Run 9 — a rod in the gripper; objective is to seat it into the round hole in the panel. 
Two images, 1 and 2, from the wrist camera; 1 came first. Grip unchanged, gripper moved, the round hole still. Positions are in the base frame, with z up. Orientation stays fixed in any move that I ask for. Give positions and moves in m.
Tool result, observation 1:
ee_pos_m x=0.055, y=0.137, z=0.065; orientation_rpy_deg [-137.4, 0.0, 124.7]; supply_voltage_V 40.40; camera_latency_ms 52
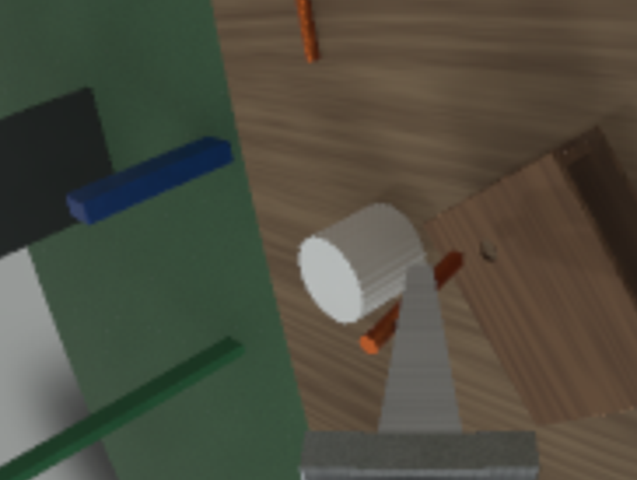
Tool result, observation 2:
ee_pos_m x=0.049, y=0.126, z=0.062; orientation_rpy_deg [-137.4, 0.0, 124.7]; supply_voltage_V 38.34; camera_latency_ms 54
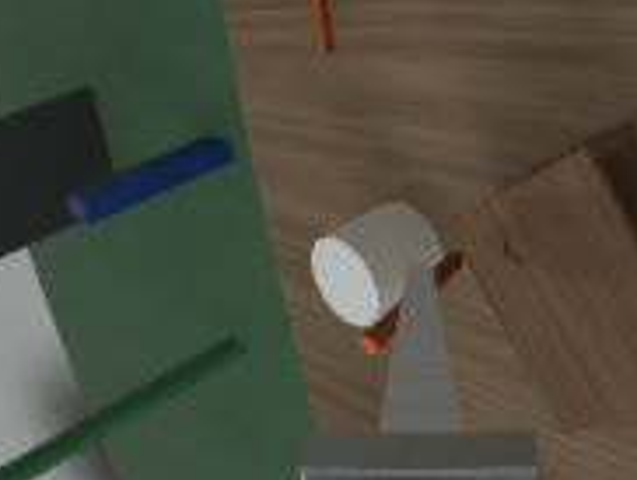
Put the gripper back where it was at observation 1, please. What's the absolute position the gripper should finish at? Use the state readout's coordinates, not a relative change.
x=0.055, y=0.137, z=0.065

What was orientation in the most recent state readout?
[-137.4, 0.0, 124.7]
